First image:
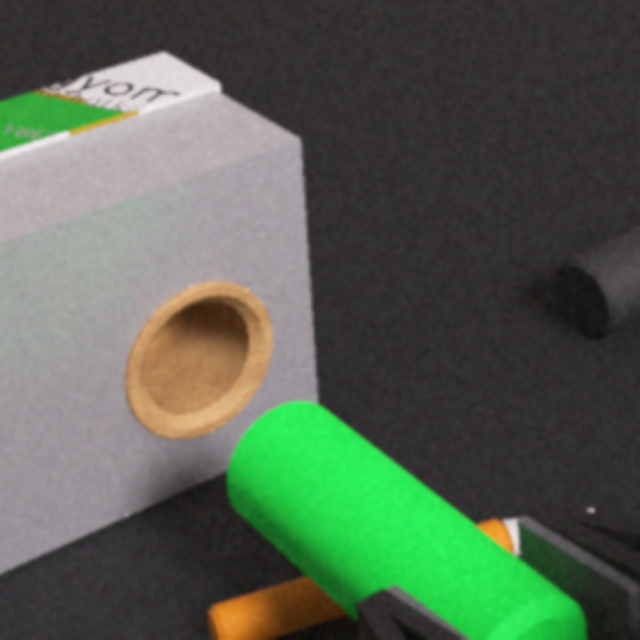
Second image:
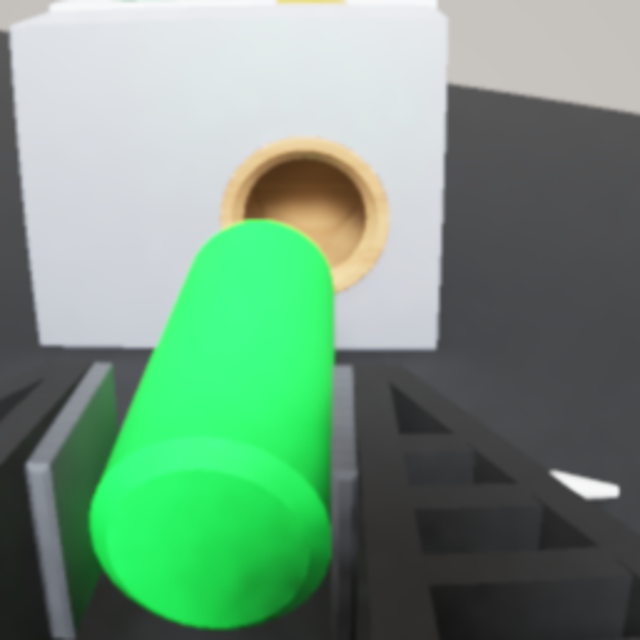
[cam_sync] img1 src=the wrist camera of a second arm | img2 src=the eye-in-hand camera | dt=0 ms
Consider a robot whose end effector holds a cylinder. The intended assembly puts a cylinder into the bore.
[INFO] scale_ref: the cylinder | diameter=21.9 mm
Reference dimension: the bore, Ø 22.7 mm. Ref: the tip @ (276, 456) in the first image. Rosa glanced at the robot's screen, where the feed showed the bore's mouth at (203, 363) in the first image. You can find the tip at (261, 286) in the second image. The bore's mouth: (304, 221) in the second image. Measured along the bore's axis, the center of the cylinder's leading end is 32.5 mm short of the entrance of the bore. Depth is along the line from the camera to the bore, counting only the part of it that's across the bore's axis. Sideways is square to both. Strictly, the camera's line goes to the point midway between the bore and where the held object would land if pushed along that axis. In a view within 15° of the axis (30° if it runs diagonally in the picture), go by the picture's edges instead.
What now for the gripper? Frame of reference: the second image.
Shift the cylinder 5.5 mm to the right. Then guide it straight in.
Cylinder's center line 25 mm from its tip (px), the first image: (365, 531)
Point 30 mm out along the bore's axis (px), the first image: (295, 438)
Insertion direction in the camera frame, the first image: [-0.56, -0.31, 0.77]
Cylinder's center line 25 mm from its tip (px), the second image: (246, 359)
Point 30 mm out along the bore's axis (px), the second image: (298, 282)
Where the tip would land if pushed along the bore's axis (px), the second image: (274, 219)
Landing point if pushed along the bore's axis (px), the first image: (177, 372)
